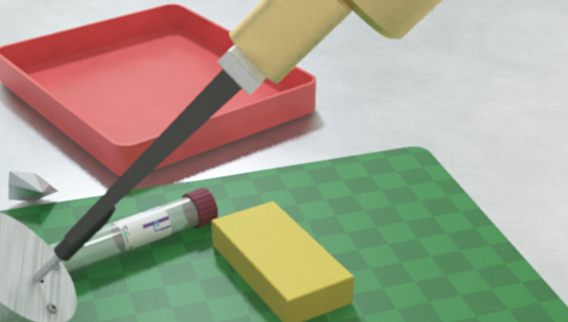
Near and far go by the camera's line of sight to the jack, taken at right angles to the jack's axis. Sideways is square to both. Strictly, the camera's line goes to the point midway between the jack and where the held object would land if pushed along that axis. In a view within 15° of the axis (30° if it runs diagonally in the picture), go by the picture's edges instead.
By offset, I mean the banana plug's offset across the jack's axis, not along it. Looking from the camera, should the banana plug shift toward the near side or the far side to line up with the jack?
Far side
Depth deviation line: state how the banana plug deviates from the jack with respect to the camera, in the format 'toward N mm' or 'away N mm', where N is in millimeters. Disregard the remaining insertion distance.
toward 2.9 mm
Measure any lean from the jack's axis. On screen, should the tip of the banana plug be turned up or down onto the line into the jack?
up
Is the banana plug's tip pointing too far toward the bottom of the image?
Yes
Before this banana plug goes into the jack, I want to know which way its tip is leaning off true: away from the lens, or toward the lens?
Away from the lens
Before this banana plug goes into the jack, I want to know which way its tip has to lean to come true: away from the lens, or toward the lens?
Toward the lens
